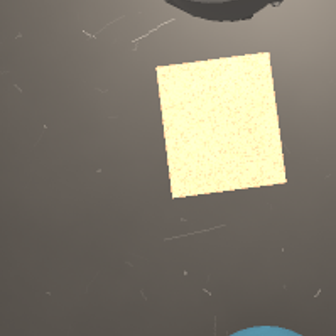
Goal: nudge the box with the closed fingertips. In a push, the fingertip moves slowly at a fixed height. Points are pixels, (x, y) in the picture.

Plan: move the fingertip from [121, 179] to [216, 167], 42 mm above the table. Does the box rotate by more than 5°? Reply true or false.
true
